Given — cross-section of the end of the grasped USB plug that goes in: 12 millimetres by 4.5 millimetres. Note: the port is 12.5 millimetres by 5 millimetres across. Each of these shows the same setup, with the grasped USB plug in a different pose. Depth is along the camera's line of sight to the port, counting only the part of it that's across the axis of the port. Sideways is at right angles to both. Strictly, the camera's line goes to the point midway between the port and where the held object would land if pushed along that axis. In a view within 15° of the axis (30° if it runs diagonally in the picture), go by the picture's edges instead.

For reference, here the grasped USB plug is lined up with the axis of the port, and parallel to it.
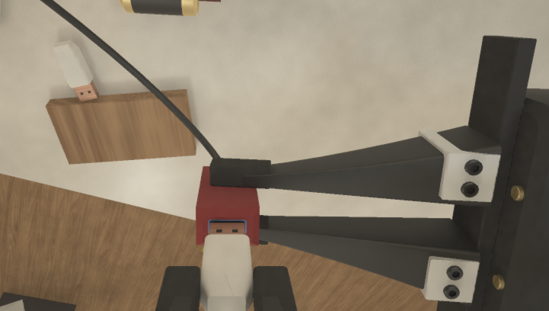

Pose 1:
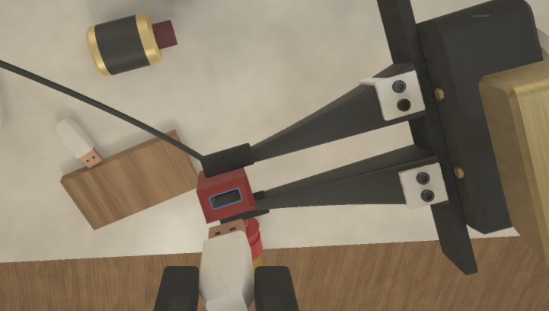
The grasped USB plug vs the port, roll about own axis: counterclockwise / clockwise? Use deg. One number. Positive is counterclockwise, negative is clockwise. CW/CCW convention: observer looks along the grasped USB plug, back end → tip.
0
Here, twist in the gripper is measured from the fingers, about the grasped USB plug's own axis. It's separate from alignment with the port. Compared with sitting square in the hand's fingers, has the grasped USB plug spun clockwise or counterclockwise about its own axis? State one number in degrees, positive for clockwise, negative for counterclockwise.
-18
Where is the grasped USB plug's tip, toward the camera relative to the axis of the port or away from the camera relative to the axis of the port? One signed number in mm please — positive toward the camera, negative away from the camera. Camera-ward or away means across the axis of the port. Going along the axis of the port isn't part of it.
-2
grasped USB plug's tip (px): [227, 228]

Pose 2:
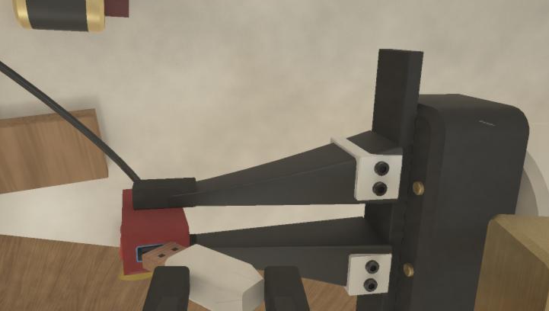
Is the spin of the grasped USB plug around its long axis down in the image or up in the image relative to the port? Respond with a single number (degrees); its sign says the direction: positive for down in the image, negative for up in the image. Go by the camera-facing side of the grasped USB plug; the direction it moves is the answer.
0
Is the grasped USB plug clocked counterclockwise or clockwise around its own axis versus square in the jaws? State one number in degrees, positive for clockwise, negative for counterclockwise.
-4
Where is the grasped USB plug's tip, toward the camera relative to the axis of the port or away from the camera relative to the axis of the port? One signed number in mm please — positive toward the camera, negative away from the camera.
2
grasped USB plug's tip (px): [157, 254]

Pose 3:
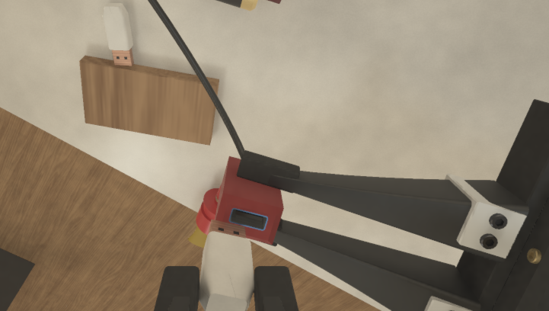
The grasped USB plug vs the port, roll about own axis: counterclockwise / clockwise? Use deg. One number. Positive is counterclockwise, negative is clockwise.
0
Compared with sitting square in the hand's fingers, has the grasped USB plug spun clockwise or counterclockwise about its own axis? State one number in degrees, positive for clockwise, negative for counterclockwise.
14
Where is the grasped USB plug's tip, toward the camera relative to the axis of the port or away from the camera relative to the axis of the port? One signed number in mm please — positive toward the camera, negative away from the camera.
-2
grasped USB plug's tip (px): [227, 228]

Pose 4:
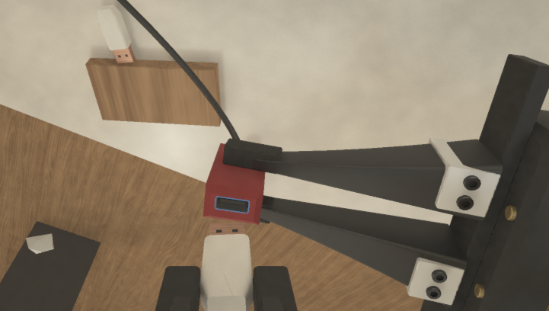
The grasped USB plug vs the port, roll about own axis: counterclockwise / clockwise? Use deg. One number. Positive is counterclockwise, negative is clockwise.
8
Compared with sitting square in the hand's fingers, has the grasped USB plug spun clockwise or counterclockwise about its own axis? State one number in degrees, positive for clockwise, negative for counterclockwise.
-3
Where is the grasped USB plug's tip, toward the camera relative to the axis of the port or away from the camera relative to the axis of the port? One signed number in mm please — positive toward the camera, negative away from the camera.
0
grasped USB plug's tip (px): [227, 228]

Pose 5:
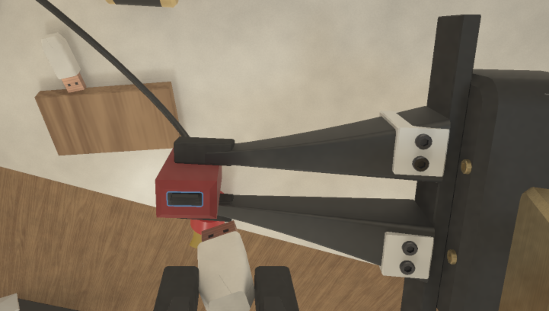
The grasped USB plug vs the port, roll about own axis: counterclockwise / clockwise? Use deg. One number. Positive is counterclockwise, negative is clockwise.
18
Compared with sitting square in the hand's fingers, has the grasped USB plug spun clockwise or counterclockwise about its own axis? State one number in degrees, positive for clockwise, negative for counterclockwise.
-18
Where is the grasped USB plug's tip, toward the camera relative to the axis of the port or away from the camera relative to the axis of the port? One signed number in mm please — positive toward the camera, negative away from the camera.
-6
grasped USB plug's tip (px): [219, 230]

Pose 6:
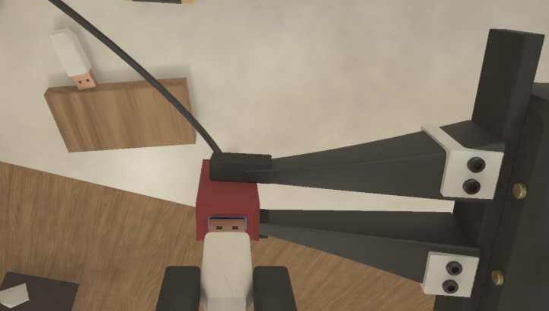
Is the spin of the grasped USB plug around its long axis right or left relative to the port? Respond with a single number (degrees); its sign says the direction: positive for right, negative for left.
0
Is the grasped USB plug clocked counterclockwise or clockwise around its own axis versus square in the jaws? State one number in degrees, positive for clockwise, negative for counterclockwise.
0
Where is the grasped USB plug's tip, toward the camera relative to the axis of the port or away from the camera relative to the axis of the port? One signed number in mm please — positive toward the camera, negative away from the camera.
0
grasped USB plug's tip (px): [227, 224]

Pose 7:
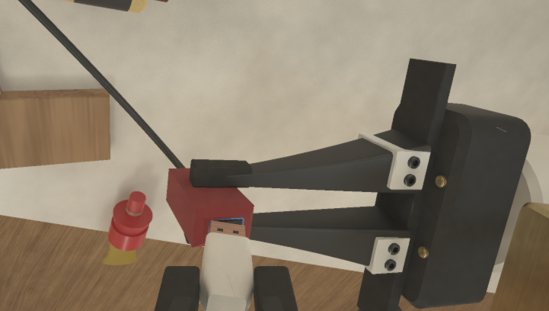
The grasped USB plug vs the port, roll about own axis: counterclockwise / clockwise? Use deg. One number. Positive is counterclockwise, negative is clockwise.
-3
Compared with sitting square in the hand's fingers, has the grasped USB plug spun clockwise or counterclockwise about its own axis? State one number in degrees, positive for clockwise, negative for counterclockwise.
9
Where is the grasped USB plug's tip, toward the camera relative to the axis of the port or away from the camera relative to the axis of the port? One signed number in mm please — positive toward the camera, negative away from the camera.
2
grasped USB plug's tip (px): [226, 228]
